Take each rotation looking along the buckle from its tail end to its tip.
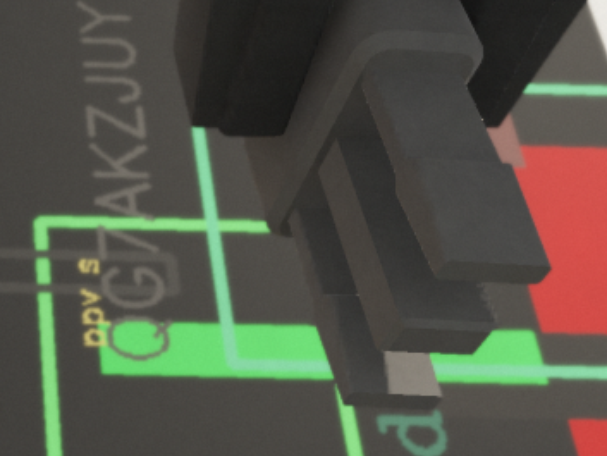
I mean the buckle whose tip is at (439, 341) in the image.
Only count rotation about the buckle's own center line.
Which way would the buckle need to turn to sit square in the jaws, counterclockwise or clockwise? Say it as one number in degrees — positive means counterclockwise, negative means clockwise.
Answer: -5
